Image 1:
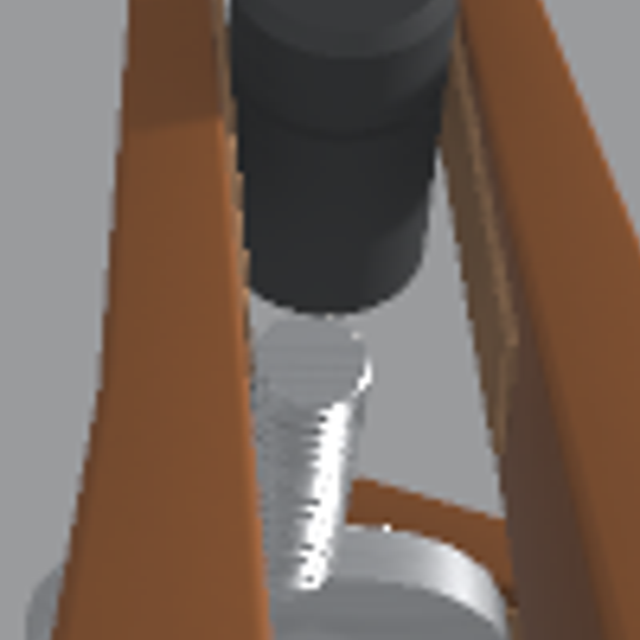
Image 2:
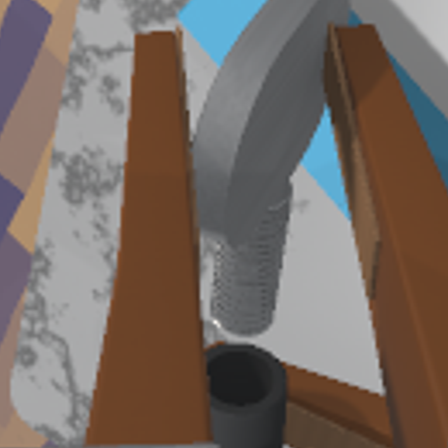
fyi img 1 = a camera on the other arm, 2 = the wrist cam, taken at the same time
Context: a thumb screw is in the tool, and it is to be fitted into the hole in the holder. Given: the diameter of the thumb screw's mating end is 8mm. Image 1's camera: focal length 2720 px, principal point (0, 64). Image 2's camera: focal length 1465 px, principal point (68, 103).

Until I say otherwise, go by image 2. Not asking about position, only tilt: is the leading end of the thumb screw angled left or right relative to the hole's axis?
left

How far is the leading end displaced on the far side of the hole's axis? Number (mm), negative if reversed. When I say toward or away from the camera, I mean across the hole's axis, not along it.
0

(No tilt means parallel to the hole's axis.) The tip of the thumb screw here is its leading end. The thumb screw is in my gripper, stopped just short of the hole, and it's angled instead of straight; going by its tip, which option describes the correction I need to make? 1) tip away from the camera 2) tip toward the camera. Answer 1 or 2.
1
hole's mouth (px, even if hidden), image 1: (321, 239)
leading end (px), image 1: (313, 358)
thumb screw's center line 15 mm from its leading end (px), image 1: (290, 499)
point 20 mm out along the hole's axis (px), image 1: (304, 429)
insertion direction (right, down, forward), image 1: [-0.03, -0.69, -0.73]
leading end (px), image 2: (241, 315)
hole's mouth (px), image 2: (238, 377)
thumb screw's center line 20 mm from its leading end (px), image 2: (258, 194)
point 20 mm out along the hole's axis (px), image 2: (243, 269)
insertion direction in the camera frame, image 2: [0.05, 0.77, 0.64]
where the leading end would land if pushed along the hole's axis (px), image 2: (238, 378)
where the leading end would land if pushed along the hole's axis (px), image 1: (323, 240)

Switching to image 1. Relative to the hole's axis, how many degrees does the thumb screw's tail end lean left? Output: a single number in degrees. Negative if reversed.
3
